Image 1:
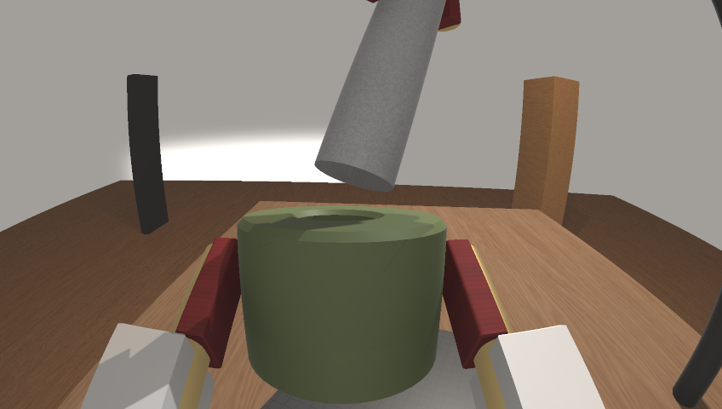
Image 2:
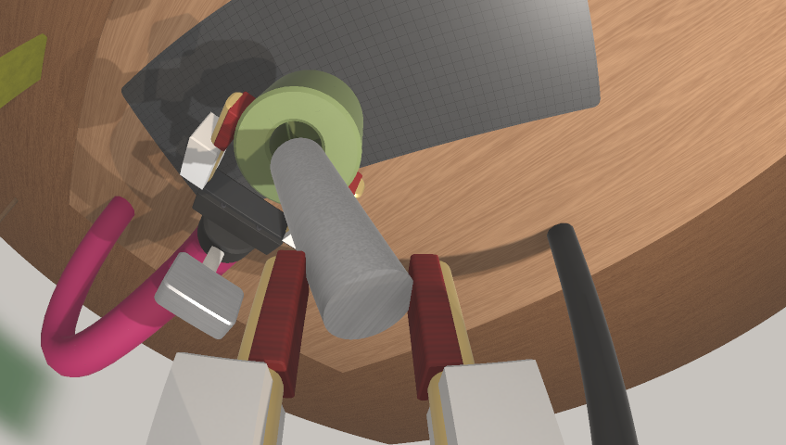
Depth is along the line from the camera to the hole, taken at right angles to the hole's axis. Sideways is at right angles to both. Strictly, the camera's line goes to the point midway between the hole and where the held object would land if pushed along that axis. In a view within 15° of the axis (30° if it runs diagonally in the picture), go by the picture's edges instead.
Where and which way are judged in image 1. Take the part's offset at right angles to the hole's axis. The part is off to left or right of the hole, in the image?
Right
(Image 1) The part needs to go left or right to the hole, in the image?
Left
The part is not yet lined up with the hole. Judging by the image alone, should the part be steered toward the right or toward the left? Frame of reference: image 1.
Toward the left
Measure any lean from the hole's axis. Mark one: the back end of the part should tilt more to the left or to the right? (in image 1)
left
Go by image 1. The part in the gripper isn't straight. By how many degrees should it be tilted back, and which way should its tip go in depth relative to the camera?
13.1°, tip away from the camera
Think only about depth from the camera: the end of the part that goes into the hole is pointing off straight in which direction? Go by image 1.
Toward the camera
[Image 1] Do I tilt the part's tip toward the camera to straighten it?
No.
